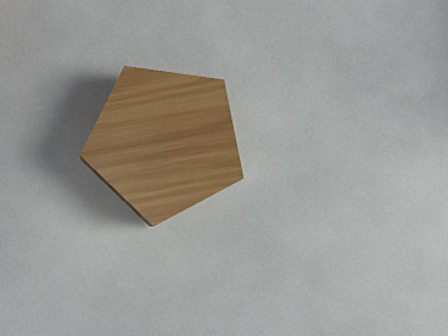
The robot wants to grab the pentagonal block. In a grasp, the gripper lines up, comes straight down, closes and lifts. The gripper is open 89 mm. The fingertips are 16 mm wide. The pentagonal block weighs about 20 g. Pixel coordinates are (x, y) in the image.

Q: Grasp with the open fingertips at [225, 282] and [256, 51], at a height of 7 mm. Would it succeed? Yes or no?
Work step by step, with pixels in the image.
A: Way in: clear.
The fingers overlap it by 7 mm from their tips.
They only catch its edge, so the first finger pushes it aside.
Answer: No
